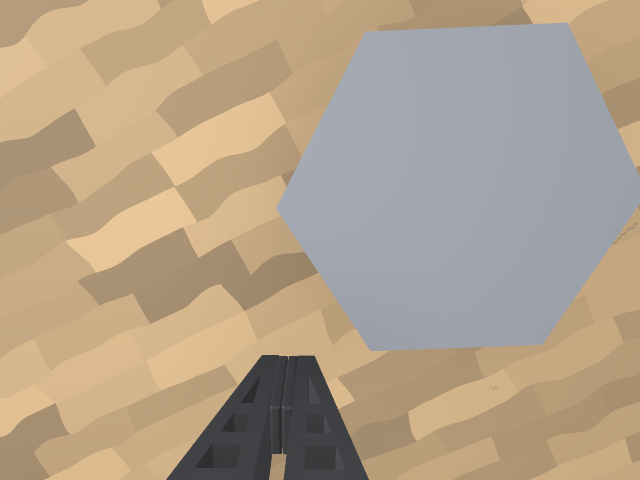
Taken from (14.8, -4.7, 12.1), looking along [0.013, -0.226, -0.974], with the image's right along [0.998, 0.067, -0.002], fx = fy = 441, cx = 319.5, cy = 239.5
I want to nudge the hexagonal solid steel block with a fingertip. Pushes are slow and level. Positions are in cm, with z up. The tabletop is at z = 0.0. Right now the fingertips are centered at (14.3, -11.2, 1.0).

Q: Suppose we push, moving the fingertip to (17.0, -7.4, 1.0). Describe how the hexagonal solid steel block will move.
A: It slides along with almost no turn.

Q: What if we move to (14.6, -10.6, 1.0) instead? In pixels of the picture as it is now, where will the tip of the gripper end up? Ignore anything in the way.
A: (299, 355)

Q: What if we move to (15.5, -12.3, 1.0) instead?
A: (328, 412)
